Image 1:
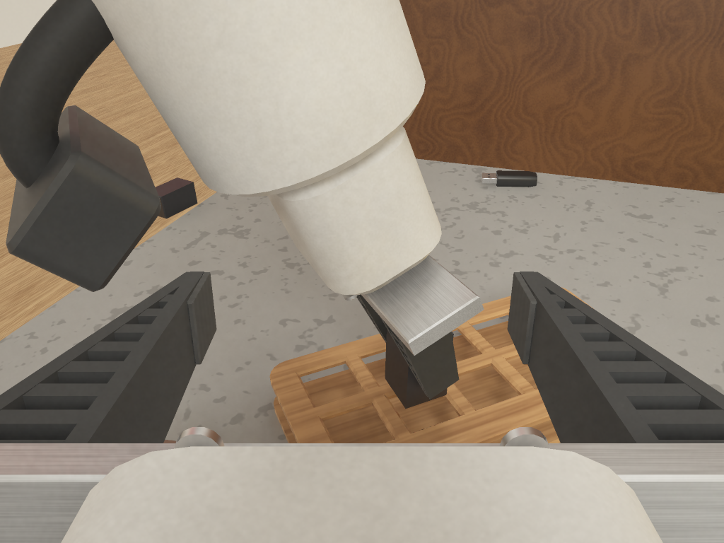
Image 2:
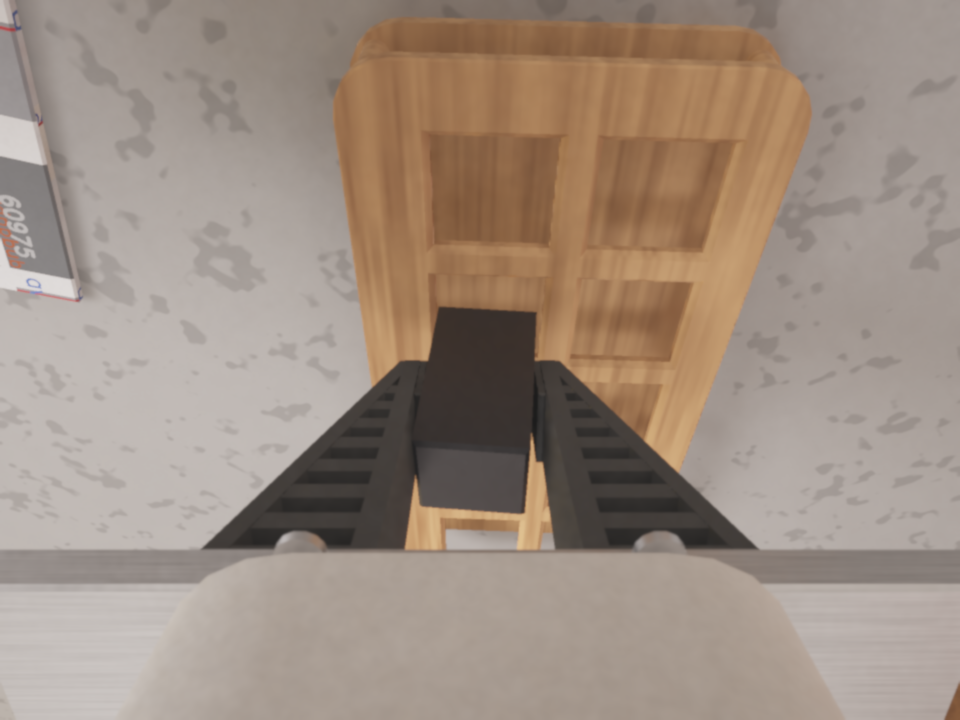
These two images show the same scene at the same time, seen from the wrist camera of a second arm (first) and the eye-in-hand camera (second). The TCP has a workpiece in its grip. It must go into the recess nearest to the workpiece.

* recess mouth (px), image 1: (423, 403)
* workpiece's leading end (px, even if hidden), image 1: (415, 387)
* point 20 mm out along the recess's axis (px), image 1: (424, 367)
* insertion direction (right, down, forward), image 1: [0.03, 0.85, 0.52]
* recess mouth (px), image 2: (489, 322)
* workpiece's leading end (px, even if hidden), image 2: (487, 341)
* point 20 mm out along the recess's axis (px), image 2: (486, 389)
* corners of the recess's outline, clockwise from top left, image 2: (434, 278), (546, 281), (537, 361), (437, 358)
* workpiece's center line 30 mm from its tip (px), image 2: (473, 464)
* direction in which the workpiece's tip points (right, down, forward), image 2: [0.09, -0.71, 0.70]
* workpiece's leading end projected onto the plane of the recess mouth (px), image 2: (488, 307)
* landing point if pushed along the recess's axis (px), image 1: (414, 407)
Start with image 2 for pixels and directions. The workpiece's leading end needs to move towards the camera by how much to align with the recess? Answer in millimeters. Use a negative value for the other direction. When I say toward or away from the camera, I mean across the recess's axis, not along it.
-4.2
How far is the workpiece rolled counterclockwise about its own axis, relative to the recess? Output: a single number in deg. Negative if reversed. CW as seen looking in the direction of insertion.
+0.9
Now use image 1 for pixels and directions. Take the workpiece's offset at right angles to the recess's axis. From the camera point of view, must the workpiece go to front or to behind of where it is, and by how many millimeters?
To behind, 2.2 mm
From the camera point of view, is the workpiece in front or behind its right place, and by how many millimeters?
In front, 2.2 mm
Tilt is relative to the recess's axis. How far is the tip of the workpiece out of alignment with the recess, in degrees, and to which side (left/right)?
2.4 degrees, left
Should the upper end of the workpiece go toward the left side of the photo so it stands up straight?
Yes
